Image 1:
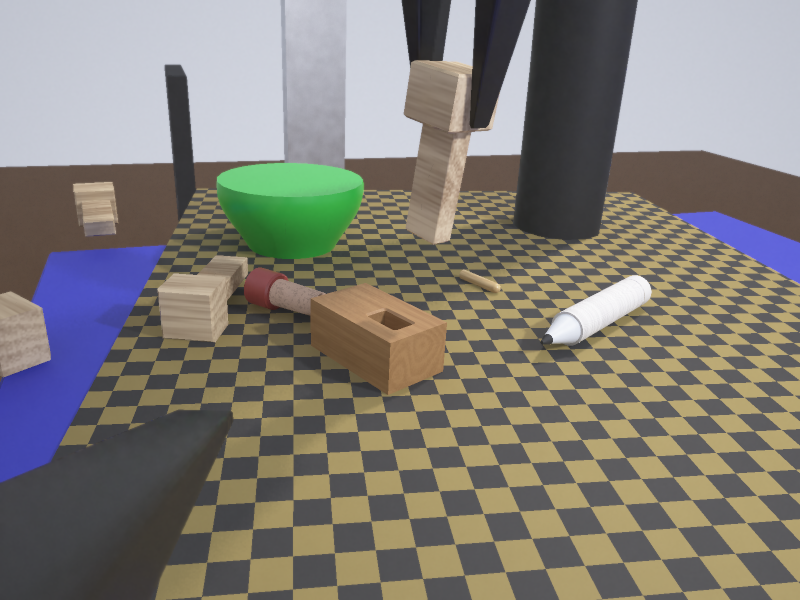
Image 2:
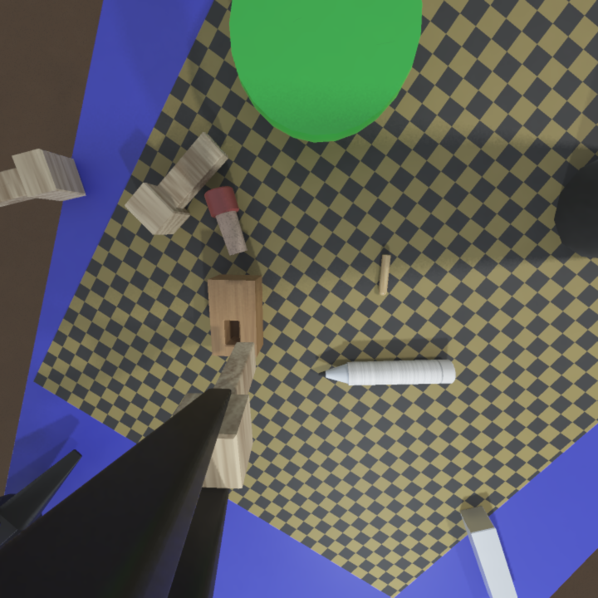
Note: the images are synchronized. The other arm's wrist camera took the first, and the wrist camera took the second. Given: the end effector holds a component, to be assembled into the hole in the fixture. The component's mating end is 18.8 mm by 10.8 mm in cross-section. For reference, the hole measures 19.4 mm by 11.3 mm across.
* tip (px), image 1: [427, 236]
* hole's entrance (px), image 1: [389, 318]
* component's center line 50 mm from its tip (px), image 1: [447, 125]
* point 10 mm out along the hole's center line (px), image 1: [390, 298]
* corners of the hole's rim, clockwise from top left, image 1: [366, 314], [385, 308], [413, 322], [394, 329]
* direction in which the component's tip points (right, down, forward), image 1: [-0.15, 0.88, 0.46]
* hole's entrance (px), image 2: [231, 333]
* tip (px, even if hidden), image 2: [246, 355]
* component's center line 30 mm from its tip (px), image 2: [233, 386]
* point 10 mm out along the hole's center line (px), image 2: [227, 338]
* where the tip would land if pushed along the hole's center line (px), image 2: [258, 334]
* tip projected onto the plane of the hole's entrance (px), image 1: [422, 307]

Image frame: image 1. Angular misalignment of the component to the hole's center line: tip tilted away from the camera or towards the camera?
away

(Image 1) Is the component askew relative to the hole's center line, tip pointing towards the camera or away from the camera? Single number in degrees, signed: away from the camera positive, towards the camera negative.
3.9

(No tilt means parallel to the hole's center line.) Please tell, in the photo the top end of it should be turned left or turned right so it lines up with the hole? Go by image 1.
left

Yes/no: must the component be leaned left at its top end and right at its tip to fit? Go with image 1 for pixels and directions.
yes

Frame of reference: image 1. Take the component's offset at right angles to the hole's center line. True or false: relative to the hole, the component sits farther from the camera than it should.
True

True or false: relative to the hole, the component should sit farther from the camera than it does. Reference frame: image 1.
False

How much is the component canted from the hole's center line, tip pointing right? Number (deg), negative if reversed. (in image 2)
-1.6
